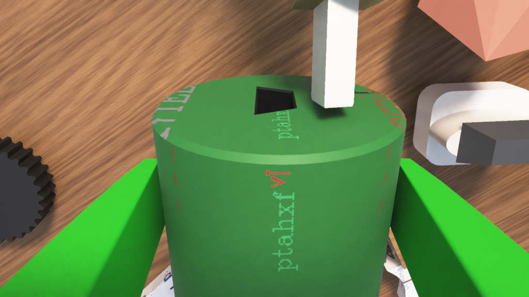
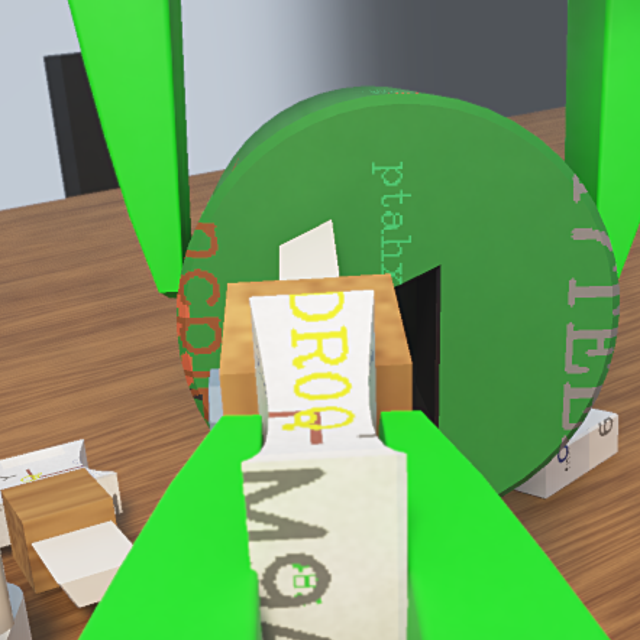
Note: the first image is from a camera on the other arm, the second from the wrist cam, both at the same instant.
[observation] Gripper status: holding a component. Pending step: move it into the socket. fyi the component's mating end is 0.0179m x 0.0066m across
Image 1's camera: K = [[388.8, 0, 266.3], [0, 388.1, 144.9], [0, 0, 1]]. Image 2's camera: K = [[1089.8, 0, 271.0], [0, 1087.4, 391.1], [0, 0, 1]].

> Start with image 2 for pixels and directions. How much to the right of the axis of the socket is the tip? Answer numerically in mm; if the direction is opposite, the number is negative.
-12.5
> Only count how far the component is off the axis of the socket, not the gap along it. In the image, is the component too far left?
Yes
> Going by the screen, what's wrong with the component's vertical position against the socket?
It's high
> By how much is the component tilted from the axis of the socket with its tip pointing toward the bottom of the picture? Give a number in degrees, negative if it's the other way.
-12
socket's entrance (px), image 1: (275, 99)
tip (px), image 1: (331, 103)
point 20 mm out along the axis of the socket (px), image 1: (276, 13)
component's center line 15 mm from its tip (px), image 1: (334, 32)
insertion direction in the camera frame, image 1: [0.00, 0.91, 0.41]
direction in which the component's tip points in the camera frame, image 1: [0.00, 0.98, 0.21]
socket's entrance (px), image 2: (402, 351)
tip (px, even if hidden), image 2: (308, 286)
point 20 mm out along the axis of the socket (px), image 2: (422, 395)
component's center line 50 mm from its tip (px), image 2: (323, 516)
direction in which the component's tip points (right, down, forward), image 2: [0.00, -0.48, 0.88]
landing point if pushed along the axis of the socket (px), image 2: (307, 283)
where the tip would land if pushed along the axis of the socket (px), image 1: (331, 111)
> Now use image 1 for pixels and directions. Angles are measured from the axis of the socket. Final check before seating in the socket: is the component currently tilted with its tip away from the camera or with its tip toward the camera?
It is tilted with its tip 12° toward the camera.
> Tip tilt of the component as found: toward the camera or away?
As found, the tip is tilted 12° toward the camera.
